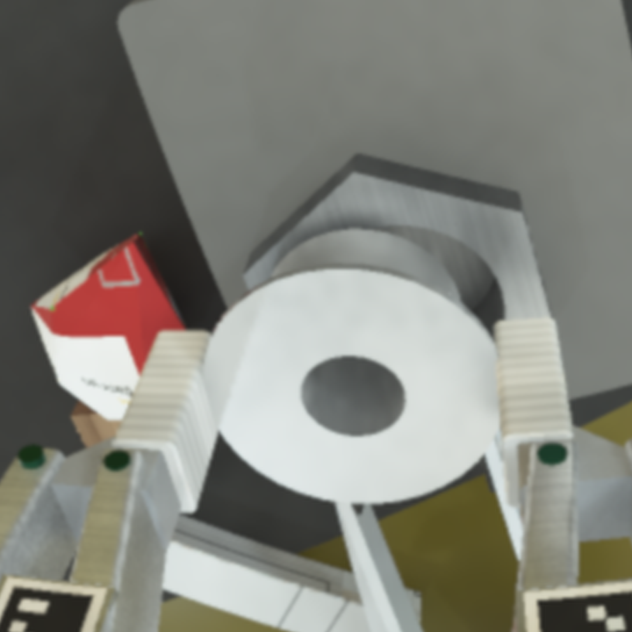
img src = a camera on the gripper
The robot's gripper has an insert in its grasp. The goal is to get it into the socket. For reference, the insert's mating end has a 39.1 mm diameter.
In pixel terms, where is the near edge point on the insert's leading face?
(369, 229)
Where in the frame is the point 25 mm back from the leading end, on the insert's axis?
(353, 393)
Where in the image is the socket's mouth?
(402, 314)
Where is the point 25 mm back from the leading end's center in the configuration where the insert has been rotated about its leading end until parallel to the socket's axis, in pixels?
(353, 393)
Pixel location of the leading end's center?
(362, 315)
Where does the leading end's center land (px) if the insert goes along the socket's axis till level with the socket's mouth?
(363, 308)
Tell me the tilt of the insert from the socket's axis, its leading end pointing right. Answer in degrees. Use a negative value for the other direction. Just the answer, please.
0
